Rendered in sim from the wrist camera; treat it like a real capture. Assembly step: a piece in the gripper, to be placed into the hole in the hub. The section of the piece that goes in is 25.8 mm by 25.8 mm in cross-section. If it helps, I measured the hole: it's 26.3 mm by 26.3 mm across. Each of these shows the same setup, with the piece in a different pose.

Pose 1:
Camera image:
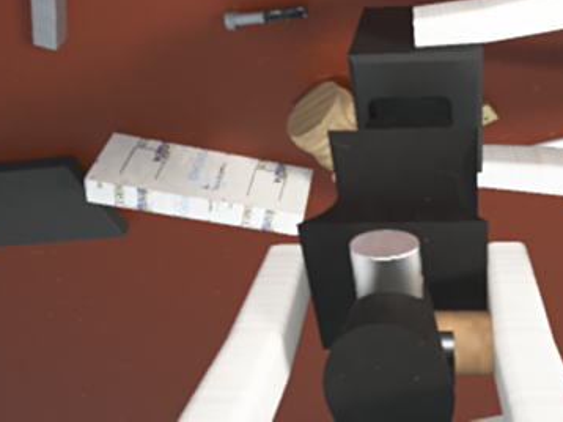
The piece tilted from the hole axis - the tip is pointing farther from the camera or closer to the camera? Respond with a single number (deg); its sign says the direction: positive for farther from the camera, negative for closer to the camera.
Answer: 0
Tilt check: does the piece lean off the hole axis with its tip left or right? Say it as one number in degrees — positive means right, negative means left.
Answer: 0
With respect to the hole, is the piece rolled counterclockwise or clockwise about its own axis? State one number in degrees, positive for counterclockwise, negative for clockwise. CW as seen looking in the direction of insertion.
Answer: 0
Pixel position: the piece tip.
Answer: (410, 150)
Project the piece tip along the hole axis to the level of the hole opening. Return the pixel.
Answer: (411, 131)

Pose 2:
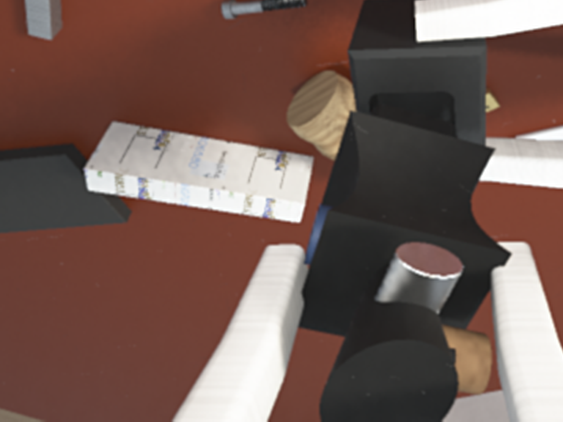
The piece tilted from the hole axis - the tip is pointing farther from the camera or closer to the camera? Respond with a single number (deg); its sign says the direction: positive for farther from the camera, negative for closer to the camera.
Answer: -1
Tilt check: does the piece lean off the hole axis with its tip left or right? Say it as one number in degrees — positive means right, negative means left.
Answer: -1
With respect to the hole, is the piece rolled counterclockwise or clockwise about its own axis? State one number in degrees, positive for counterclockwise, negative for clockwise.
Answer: -21
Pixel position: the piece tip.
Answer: (404, 143)
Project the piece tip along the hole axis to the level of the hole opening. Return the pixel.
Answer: (406, 126)

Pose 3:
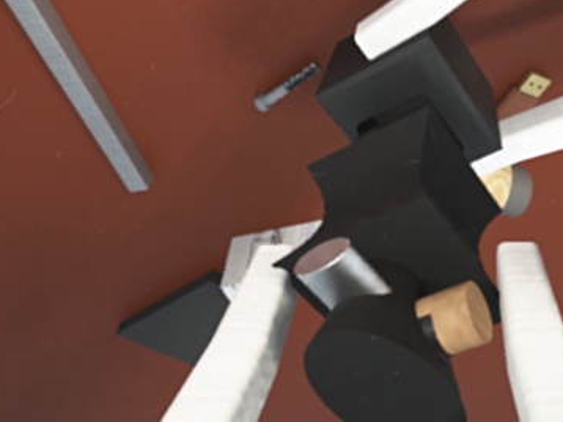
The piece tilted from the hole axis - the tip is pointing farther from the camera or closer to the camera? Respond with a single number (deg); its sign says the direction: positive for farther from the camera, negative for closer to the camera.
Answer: 0
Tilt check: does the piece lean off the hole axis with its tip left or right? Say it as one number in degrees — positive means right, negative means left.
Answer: 0
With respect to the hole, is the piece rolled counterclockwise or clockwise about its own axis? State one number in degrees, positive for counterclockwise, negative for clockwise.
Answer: 0
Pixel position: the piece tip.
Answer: (409, 150)
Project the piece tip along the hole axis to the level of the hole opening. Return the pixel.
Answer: (410, 139)

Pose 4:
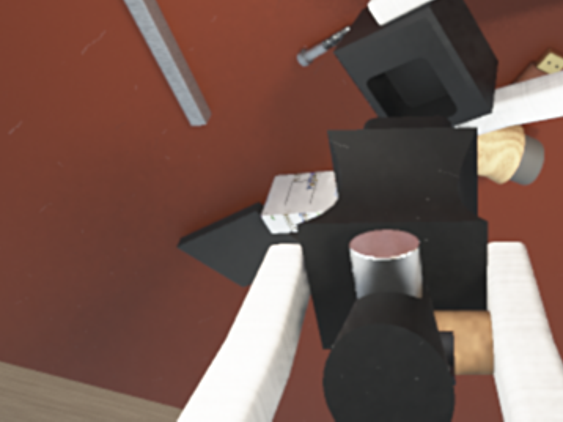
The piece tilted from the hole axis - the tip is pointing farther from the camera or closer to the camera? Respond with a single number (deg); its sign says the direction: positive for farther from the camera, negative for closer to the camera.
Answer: +5
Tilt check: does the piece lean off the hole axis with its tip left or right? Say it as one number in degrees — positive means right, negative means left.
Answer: -8
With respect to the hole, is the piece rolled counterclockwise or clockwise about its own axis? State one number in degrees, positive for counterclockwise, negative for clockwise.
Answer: -27
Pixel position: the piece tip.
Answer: (410, 150)
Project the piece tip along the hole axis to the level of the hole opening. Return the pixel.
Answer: (428, 92)

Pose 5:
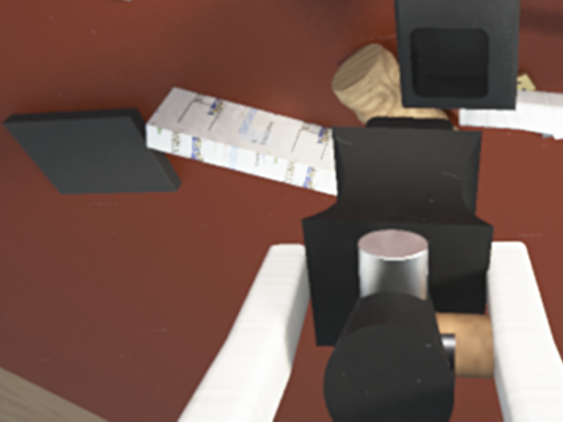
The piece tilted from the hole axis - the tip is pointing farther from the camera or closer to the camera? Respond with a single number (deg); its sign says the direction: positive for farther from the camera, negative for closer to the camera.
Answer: -1
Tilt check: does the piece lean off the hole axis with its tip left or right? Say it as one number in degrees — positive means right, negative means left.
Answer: -6
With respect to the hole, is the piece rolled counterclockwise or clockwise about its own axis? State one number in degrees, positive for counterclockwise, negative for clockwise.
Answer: -4
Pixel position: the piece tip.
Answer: (409, 150)
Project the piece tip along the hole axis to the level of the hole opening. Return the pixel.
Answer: (421, 102)

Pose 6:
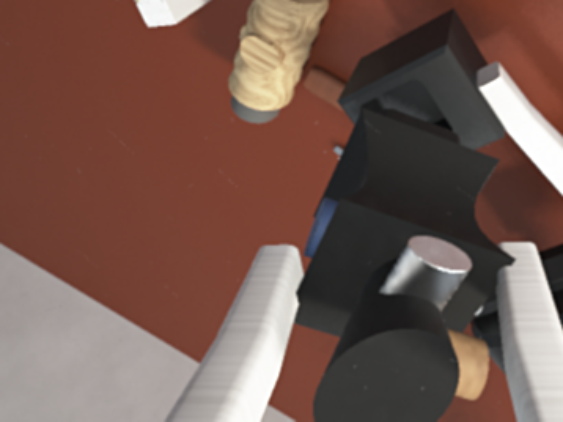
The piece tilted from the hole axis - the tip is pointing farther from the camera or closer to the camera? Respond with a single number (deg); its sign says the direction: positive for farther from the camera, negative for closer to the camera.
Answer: -2
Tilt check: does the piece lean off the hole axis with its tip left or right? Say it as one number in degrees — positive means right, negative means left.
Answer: -6
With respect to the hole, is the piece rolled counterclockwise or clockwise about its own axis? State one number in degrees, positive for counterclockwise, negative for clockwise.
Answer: +35
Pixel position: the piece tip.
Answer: (406, 150)
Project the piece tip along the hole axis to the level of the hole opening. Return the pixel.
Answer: (417, 106)

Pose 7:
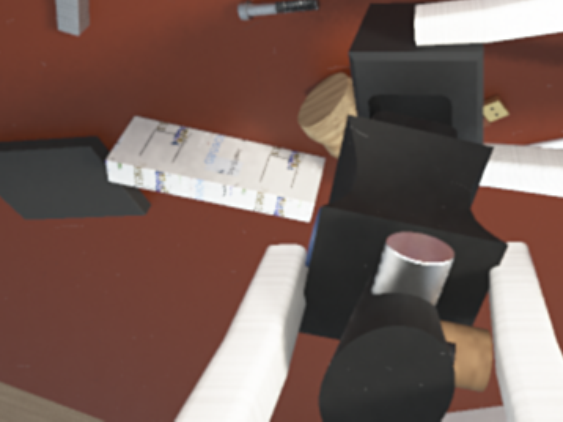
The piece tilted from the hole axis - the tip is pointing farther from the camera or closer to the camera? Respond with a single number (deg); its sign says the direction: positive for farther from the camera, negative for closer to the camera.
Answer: +2
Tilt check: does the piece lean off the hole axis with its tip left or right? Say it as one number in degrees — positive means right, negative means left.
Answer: -3
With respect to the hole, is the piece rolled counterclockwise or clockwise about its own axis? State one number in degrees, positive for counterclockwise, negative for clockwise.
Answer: -17
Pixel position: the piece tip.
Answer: (407, 150)
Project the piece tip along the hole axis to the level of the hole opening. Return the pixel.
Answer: (411, 129)
